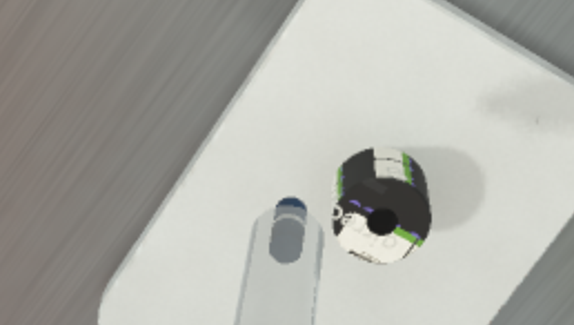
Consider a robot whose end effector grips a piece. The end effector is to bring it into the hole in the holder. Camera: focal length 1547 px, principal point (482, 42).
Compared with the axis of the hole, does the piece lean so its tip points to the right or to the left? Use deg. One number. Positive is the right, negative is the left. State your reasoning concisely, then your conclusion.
Tip at (291, 210)
20 mm back along its center line: (280, 287)
If it were straight, that would be at (289, 288)
The difference has a component of 9.1 px to the left
At about 8.03 px/mm, that's 9.1 / 8.03 = 1.1 mm
Its tail end leans asin(1.1 / 20) = 3° that way, so its tip points to the right
Answer: 3

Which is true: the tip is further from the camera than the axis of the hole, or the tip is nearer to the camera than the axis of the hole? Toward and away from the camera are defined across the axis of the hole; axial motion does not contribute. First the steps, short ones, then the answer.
Tip at (291, 210), hole at (382, 221)
Gap along the axis ≈ 22.4 mm
Pushed straight in, it lands at (293, 137)
Its miss has a component of 87.9 px nearer to the camera
Scale that way ≈ 5.79 px/mm
Offset = 87.9 / 5.79 = 15.2 mm
Answer: Nearer

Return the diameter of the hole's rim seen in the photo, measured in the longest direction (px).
32 px

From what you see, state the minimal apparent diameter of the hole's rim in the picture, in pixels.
28 px

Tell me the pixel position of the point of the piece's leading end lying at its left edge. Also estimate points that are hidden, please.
(275, 210)

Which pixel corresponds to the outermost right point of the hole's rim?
(398, 221)

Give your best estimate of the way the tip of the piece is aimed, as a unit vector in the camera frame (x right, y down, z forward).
[-0.04, -0.38, 0.92]

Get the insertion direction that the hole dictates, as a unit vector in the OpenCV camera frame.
[-0.10, -0.39, 0.92]
